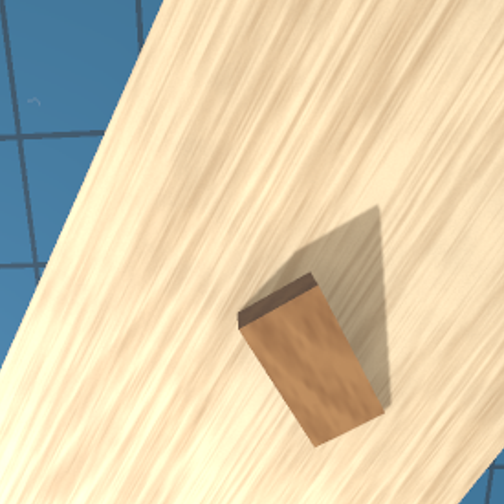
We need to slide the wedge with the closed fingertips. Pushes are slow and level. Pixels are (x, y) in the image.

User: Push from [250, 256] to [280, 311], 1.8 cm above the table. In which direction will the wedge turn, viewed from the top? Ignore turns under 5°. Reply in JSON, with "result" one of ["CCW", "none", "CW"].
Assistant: {"result": "none"}
